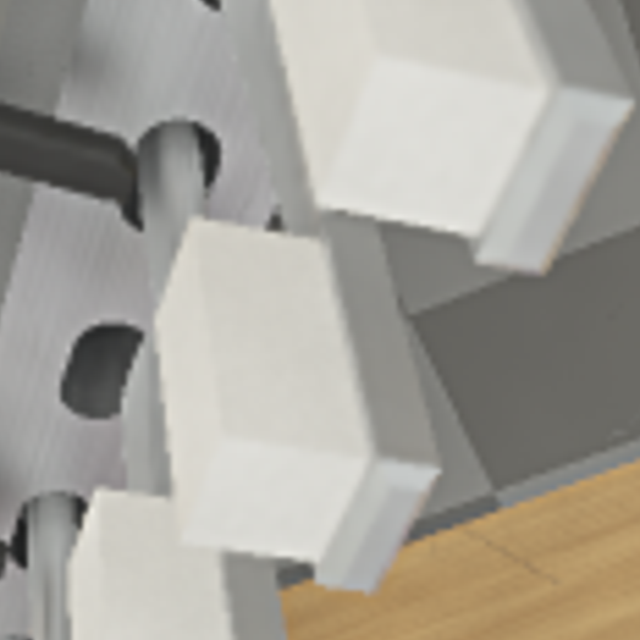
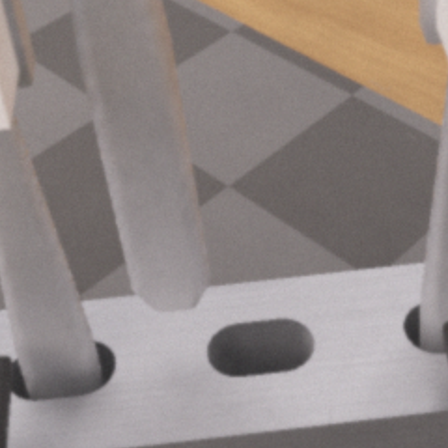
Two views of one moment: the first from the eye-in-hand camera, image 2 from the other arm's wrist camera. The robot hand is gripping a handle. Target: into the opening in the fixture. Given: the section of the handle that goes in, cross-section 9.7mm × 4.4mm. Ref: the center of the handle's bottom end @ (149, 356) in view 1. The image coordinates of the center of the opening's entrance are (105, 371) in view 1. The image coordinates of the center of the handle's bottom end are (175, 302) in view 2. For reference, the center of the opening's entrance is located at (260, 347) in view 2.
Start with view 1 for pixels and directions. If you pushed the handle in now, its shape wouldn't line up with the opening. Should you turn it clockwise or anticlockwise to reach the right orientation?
Turn it anticlockwise.
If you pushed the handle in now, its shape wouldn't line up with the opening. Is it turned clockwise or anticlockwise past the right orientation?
It's turned clockwise past it.
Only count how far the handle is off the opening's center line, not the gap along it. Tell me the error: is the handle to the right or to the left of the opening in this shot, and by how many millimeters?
To the right, 4.7 millimeters
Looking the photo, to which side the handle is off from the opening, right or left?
Right
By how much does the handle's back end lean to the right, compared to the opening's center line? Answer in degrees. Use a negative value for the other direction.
-1
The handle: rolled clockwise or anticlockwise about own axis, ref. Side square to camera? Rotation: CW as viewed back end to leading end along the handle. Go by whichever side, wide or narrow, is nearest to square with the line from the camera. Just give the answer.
Clockwise
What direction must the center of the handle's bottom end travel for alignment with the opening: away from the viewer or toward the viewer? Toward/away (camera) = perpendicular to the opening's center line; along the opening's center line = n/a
Away
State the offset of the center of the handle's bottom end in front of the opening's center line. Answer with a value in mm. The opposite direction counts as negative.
+9.0
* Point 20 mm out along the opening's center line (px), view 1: (115, 505)
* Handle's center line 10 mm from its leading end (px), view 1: (155, 422)
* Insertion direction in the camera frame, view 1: [-0.09, -0.69, 0.72]
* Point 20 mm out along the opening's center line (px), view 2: (249, 238)
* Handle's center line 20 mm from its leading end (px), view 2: (152, 188)
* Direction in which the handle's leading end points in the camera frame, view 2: [0.08, 0.79, 0.61]
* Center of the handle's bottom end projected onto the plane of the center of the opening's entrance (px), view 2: (182, 346)
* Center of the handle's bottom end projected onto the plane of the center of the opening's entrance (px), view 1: (144, 303)
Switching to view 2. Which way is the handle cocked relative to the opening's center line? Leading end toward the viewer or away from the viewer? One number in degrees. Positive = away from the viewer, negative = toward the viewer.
+1
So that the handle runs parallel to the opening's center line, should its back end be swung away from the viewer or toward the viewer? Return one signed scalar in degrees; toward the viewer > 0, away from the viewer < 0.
-1
